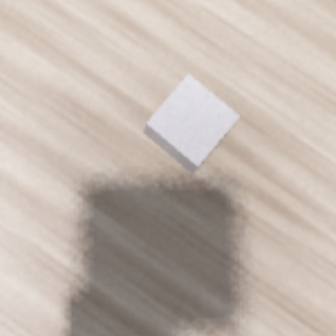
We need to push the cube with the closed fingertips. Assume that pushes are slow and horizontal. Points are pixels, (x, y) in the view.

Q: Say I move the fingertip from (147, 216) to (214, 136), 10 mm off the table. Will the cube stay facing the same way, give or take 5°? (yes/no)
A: no
